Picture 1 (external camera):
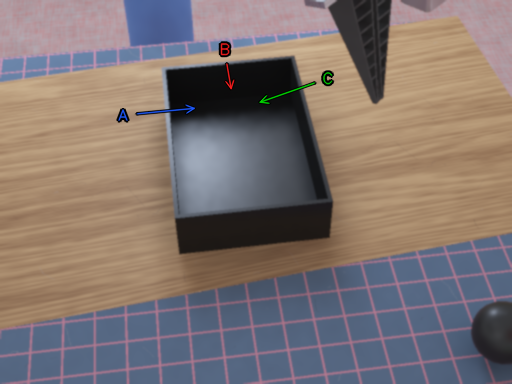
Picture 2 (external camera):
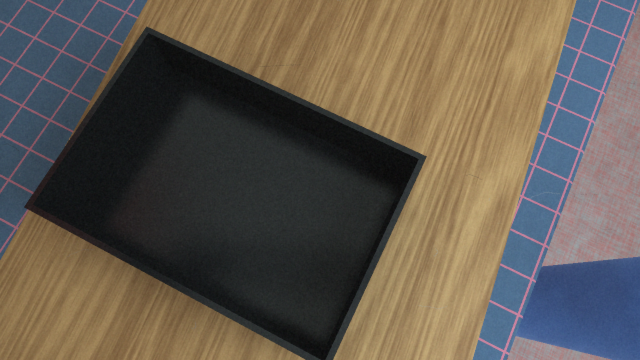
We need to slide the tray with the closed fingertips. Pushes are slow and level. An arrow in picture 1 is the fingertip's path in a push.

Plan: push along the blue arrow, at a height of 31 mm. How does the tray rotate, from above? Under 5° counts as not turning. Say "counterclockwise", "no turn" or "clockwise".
clockwise
